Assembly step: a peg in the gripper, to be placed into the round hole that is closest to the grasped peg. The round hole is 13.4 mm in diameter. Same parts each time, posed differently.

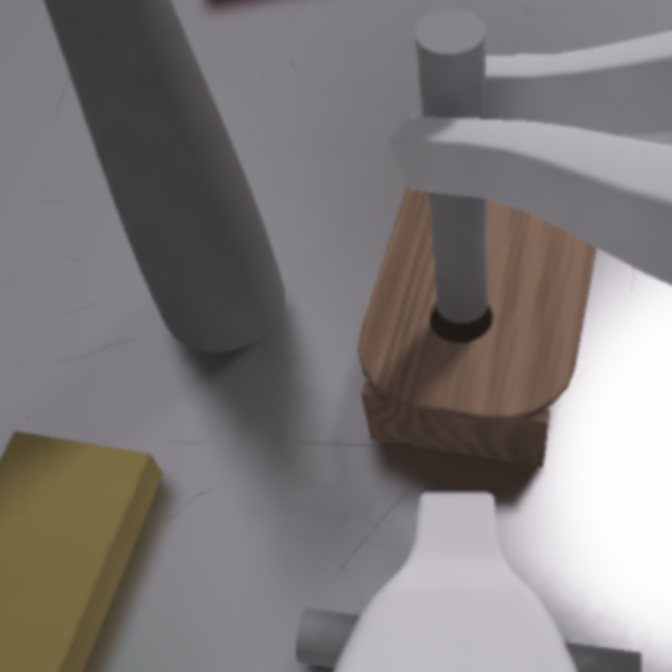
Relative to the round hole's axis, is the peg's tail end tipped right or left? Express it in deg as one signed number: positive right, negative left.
0

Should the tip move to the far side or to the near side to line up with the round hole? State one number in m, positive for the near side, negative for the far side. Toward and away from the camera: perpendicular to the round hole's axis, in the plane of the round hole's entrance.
-0.0004
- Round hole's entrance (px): [460, 317]

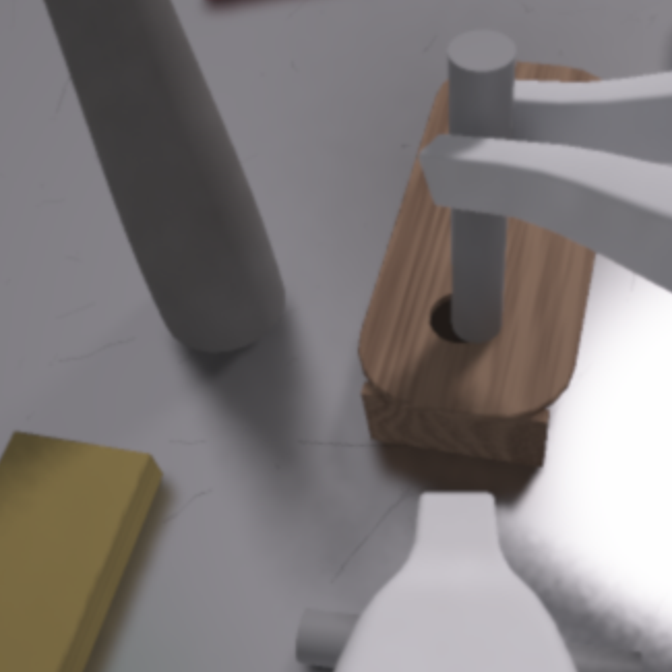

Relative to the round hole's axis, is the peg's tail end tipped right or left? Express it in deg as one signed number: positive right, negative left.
+2

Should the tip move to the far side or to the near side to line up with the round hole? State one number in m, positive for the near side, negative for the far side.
-0.0023
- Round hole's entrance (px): [460, 317]

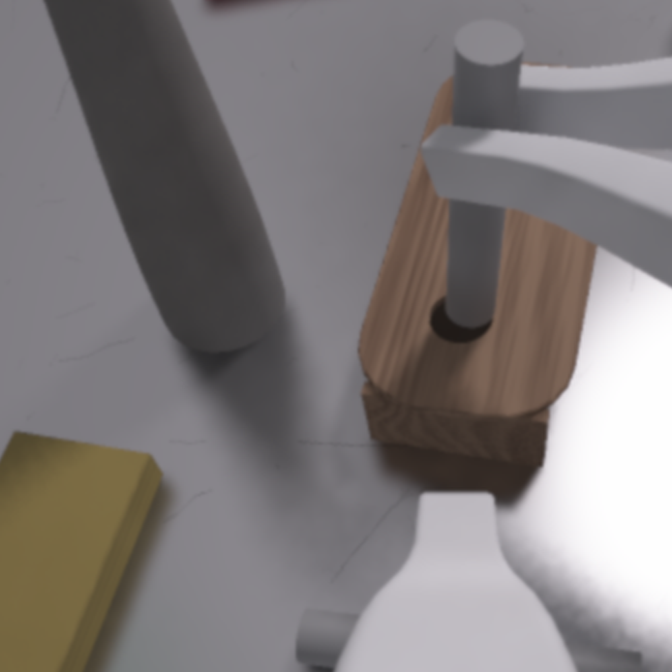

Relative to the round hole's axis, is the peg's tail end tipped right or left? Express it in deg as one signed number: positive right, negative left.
+4

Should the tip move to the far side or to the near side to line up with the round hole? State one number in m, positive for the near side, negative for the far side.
+0.0004
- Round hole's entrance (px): [460, 317]

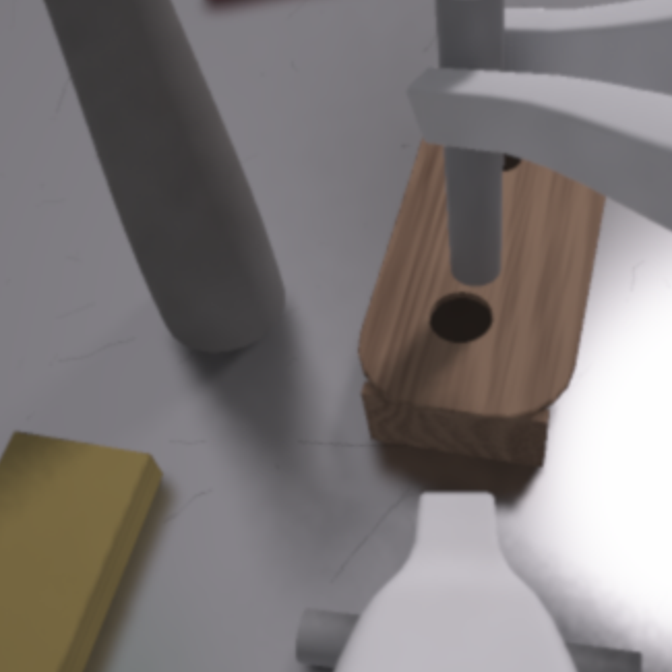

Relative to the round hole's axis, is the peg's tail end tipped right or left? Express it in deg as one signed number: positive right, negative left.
0

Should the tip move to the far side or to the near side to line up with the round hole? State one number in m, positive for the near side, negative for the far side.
+0.0045
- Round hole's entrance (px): [460, 317]

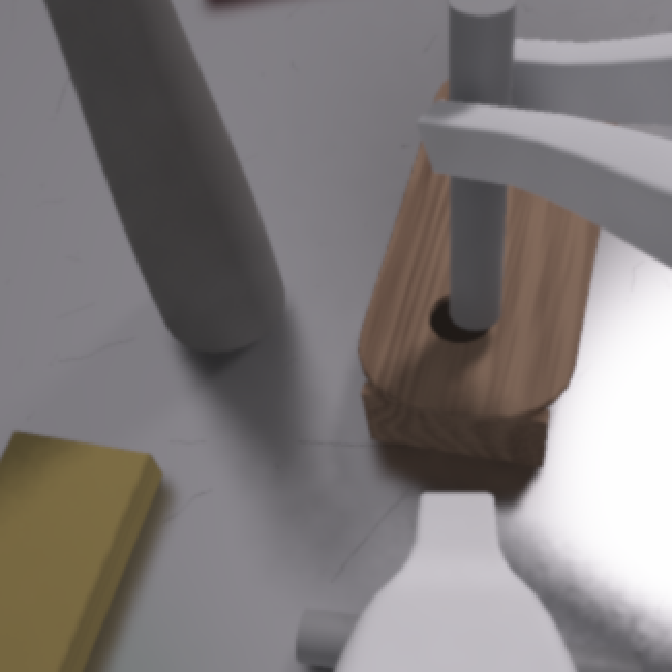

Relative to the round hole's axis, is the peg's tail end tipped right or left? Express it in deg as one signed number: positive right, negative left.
+2

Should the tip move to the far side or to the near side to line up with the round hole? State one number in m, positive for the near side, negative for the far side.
-0.0032
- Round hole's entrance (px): [460, 317]
